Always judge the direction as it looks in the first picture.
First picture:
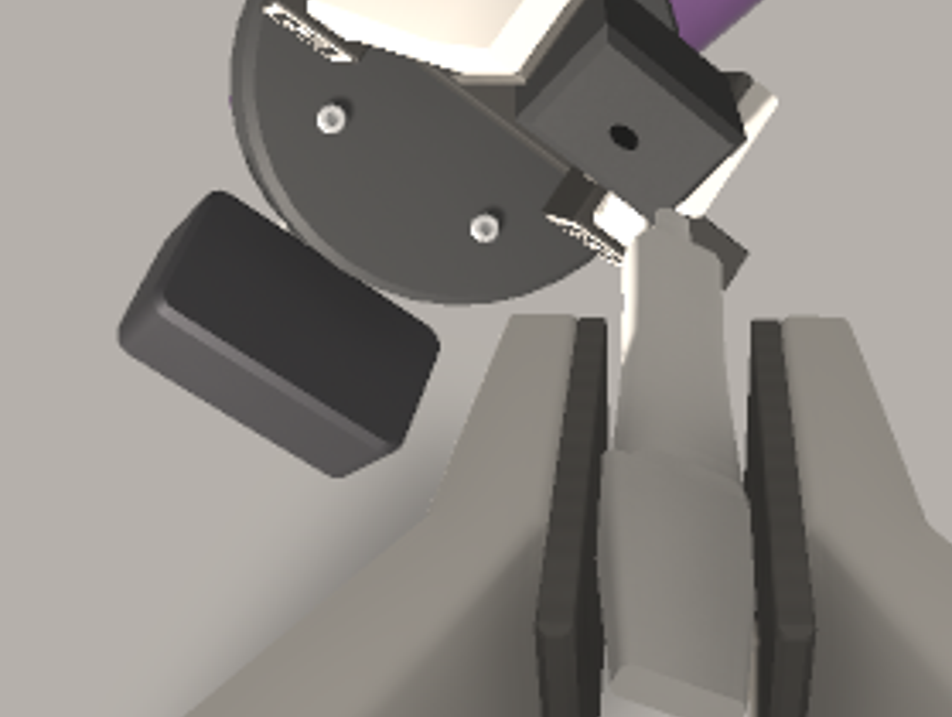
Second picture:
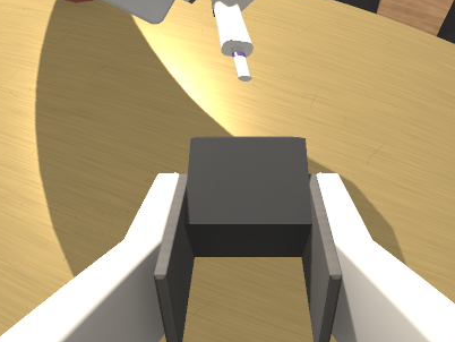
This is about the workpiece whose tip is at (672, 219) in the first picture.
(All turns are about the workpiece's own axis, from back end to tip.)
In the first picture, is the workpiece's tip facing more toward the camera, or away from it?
Away
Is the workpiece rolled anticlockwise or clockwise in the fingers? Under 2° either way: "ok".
Clockwise
